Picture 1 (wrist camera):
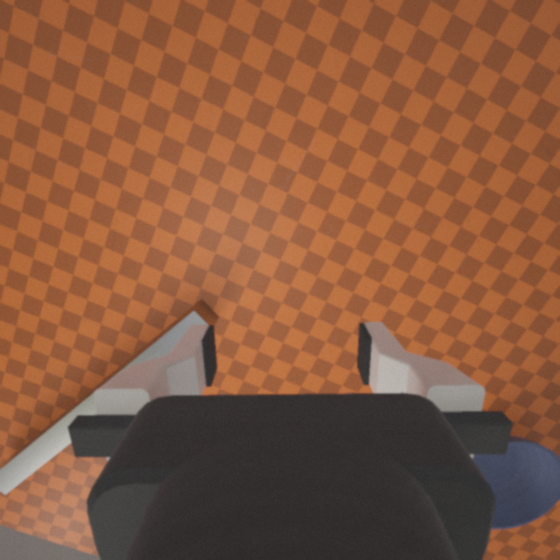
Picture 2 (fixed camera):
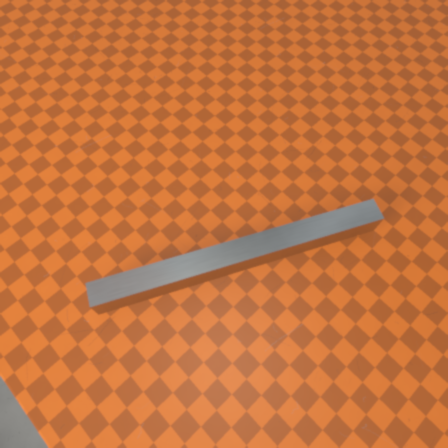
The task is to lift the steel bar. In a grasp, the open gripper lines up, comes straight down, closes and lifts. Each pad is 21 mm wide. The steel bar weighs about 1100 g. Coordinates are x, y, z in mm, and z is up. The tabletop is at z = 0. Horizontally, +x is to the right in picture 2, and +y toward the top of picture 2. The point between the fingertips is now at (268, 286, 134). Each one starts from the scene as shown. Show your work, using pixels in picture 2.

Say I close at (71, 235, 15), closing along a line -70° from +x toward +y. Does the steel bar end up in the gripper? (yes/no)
Open fingertips: (227, 223) and (251, 285)
Their height above the table: 15 mm
Way in: clear.
The fingers overlap it by 11 mm from their tips.
Width at the pads: 21 mm
Once gripped, the pads press on it head-on.
Weight: about 1100 g
Center of mass: (240, 254), 1 mm horizontally from the middle of where it's gripped
The pads can hold that.
Answer: yes

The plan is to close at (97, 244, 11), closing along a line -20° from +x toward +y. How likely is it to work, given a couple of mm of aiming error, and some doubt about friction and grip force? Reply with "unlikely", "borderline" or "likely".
Open fingertips: (236, 235) and (301, 257)
Their height above the table: 11 mm
Way in: a finger hits the steel bar at (307, 240).
Answer: unlikely

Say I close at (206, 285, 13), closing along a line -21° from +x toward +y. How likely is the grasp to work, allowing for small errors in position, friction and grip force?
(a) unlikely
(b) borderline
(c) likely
Open fingertips: (350, 195) and (414, 215)
Their height above the table: 13 mm
Way in: clear.
The fingers overlap it by 13 mm from their tips.
They only catch its edge, so the first finger pushes it aside.
Answer: a

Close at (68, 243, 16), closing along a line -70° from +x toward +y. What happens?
Open fingertips: (224, 216) and (249, 276)
Their height above the table: 16 mm
Way in: clear.
The fingers overlap it by 11 mm from their tips.
Width at the pads: 21 mm
Once gripped, the pads press on it head-on.
Weight: about 1100 g
Center of mass: (240, 254), 1 mm horizontally from the middle of where it's gripped
The pads can hold that.
Answer: It's held firmly, and lifts cleanly.

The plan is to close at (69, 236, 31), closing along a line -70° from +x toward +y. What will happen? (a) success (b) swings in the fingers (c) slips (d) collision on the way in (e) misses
Open fingertips: (226, 215) and (252, 278)
Their height above the table: 31 mm
Way in: clear.
Between the pads: nothing. They close 5 mm short of it.
Answer: e

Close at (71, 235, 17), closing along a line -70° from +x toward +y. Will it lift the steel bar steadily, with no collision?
Open fingertips: (228, 223) and (253, 284)
Their height above the table: 17 mm
Way in: clear.
The fingers overlap it by 9 mm from their tips.
Width at the pads: 21 mm
Once gripped, the pads press on it head-on.
Weight: about 1100 g
Center of mass: (240, 254), 1 mm horizontally from the middle of where it's gripped
The pads can hold that.
Answer: Yes

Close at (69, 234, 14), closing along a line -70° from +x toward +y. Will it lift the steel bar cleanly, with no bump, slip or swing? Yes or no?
Open fingertips: (226, 225) and (250, 287)
Their height above the table: 14 mm
Way in: clear.
The fingers overlap it by 12 mm from their tips.
Width at the pads: 21 mm
Once gripped, the pads press on it head-on.
Weight: about 1100 g
Center of mass: (240, 254), 3 mm horizontally from the middle of where it's gripped
The pads can hold that.
Answer: Yes

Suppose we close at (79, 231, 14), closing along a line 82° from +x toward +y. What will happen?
Open fingertips: (244, 292) and (252, 227)
Their height above the table: 14 mm
Way in: clear.
The fingers overlap it by 12 mm from their tips.
Width at the pads: 32 mm
Once gripped, the pads press on it about 25° from head-on.
Weight: about 1100 g
Center of mass: (240, 254), 8 mm horizontally from the middle of where it's gripped
That's more twist than the pads can resist.
Answer: It swings in the fingers, since they grip too far from its center of mass.
